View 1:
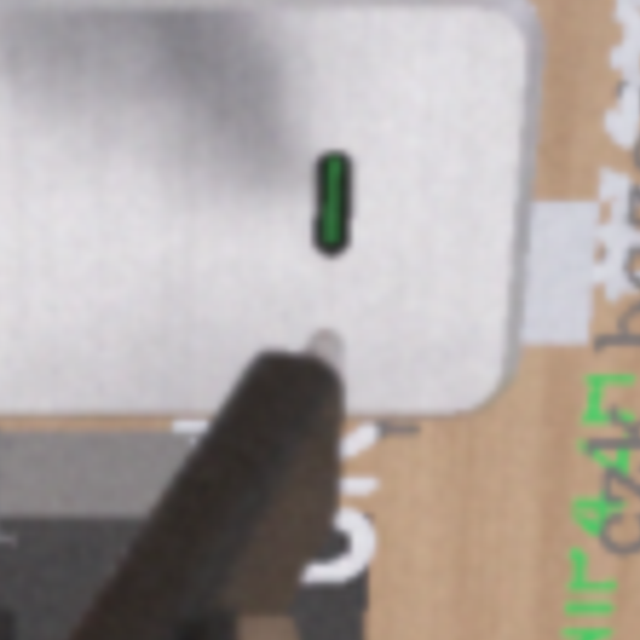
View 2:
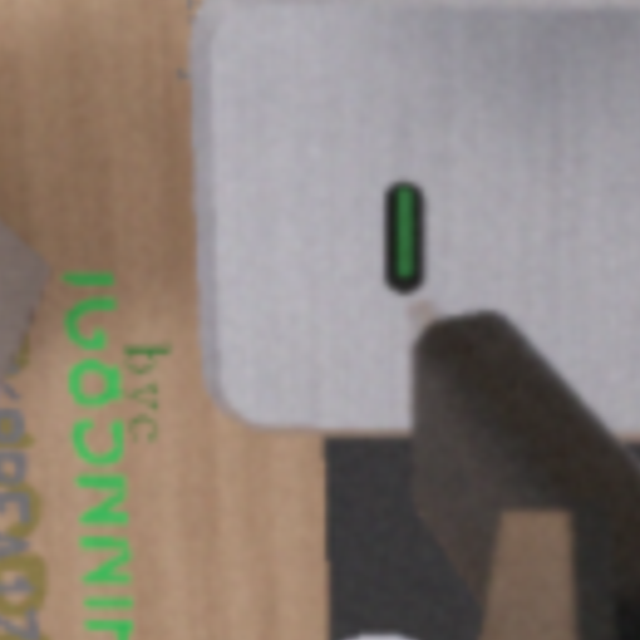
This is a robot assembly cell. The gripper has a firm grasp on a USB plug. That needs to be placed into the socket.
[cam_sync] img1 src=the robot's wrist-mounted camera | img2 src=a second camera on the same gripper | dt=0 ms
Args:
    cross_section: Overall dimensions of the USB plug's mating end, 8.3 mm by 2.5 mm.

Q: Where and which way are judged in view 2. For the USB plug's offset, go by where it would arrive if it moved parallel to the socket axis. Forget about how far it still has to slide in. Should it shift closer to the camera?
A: No
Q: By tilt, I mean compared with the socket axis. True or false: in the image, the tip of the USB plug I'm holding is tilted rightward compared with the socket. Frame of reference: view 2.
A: False
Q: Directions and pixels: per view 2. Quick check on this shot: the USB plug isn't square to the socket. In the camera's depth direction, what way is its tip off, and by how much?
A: Away from the camera, 4°
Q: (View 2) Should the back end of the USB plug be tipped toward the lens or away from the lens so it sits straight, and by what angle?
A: Away from the lens, 4°
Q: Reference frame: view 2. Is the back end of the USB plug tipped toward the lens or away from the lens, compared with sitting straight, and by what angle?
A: Toward the lens, 4°
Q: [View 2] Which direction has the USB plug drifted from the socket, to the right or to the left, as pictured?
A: It has drifted to the right.
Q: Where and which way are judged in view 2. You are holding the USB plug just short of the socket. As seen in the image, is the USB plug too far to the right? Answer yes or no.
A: Yes
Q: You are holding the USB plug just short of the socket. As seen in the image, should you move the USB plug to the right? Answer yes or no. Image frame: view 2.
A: No
